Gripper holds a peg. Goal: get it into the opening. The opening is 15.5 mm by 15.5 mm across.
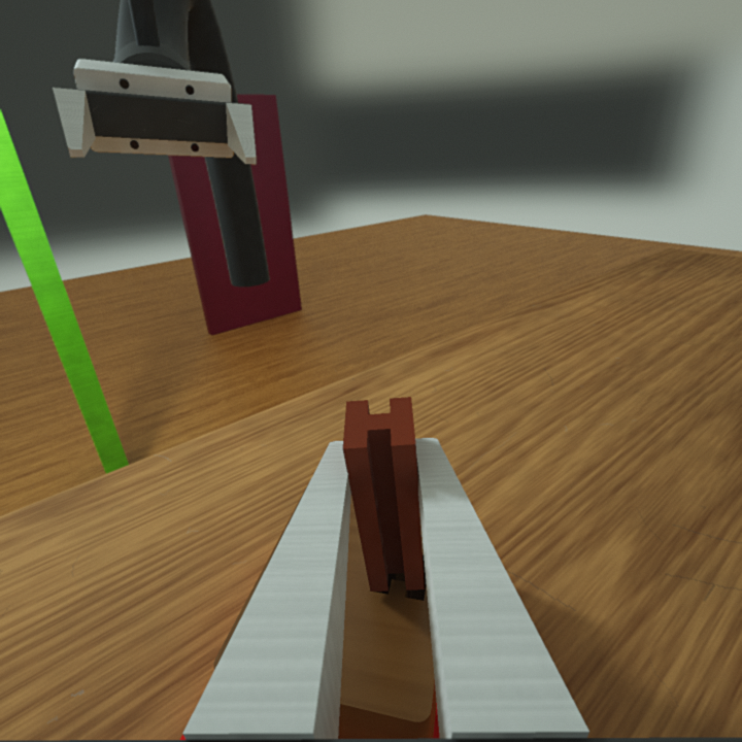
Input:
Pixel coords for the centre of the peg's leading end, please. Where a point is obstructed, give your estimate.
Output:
(396, 565)
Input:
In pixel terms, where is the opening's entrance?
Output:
(401, 572)
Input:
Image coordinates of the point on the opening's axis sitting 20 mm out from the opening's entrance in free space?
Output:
(399, 523)
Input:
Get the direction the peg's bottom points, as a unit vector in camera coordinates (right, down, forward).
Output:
[0.10, 0.80, 0.59]
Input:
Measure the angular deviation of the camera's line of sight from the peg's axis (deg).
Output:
30
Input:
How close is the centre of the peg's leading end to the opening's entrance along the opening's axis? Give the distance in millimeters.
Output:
3.3 mm
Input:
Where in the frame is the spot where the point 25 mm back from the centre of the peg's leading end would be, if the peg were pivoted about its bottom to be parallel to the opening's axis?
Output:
(394, 500)
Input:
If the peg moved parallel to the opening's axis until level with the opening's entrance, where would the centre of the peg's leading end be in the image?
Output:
(396, 572)
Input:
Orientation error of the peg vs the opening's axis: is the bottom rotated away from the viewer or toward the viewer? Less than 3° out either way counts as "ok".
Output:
away
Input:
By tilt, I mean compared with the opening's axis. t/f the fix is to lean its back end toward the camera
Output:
false
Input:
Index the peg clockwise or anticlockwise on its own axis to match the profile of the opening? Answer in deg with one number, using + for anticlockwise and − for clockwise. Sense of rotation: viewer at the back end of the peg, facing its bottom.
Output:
-12
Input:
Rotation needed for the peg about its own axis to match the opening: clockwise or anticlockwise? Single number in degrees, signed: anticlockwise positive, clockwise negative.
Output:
-12
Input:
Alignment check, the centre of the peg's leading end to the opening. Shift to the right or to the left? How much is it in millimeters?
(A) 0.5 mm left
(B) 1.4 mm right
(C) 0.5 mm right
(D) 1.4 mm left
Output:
B
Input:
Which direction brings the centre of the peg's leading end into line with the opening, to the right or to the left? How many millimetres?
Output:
1.4 mm right
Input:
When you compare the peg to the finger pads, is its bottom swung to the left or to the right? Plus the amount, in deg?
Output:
2° right
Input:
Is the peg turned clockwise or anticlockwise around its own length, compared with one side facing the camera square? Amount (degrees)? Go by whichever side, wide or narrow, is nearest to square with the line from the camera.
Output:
4° clockwise
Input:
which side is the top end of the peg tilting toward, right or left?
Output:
left
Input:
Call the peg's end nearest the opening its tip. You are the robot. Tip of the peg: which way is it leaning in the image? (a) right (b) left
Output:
a
